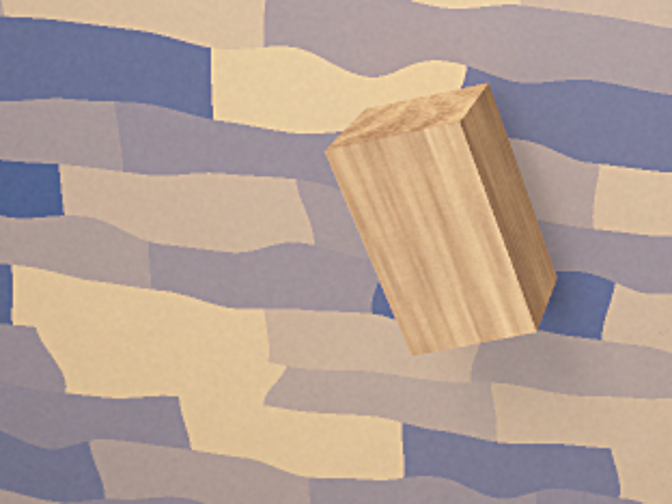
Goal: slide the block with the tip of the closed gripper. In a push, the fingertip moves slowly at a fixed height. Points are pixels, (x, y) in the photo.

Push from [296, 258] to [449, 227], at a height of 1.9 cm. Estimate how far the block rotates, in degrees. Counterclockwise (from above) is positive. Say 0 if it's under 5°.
0
